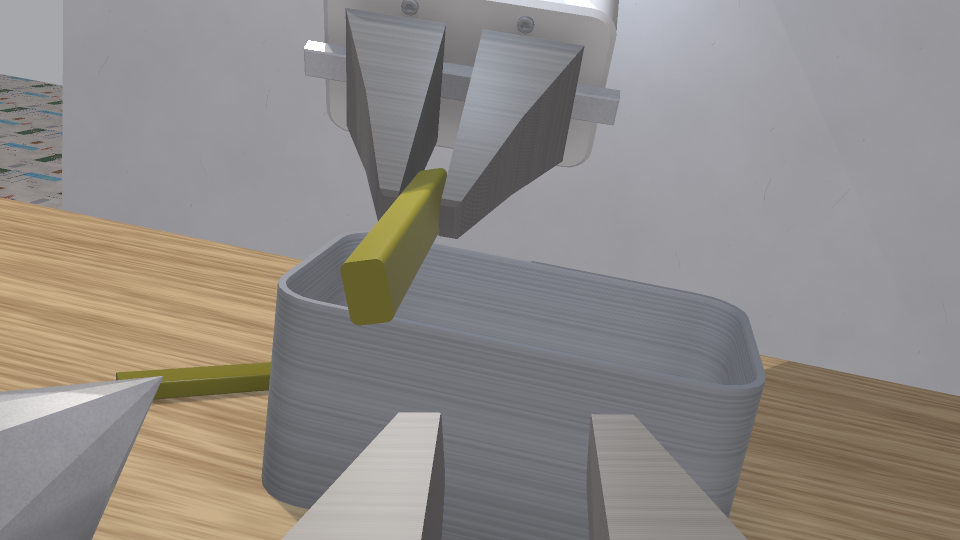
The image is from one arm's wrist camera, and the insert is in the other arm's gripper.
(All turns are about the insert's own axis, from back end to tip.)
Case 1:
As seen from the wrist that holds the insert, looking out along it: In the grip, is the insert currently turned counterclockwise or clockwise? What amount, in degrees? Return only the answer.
Clockwise, 17°
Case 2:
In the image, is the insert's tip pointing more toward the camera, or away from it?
Toward
